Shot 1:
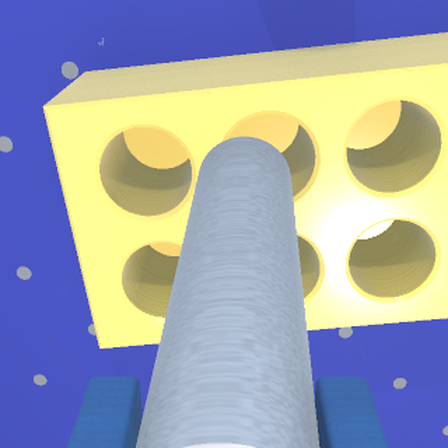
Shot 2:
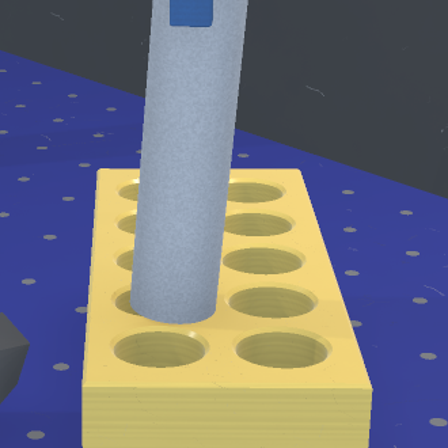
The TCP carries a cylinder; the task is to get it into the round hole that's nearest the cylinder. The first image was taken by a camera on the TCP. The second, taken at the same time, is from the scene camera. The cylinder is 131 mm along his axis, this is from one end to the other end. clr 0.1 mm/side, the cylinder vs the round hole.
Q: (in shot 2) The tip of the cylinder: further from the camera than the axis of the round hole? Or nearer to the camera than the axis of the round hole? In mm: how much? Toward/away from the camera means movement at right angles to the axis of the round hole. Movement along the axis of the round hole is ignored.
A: nearer, 9 mm

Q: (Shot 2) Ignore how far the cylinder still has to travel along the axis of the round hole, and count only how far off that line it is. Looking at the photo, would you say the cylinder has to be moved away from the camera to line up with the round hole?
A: Yes

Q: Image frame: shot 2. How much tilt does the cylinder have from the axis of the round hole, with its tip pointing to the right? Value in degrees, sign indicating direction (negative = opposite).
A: -4

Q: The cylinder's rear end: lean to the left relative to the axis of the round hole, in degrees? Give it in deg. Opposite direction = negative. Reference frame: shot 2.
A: -4

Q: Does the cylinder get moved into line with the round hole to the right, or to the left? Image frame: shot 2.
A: left

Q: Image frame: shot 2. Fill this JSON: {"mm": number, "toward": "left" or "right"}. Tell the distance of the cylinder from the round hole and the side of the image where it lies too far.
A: {"mm": 6, "toward": "right"}

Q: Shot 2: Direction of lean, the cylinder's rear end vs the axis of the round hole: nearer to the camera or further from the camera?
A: nearer

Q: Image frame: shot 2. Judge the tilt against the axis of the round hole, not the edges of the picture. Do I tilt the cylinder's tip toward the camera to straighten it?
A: Yes.
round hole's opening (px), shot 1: x=268, y=162
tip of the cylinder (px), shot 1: x=244, y=181
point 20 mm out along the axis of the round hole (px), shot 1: x=272, y=181
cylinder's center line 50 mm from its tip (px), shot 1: x=240, y=255
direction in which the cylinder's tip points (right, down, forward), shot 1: [0.05, -0.51, 0.86]
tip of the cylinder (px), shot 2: x=172, y=304
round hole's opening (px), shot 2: x=157, y=298
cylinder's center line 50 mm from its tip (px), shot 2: x=184, y=175
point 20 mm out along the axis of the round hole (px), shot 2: x=158, y=247
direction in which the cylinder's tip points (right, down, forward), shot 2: [-0.06, 0.90, 0.43]
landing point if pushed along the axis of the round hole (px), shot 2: x=172, y=308
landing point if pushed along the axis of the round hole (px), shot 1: x=244, y=179
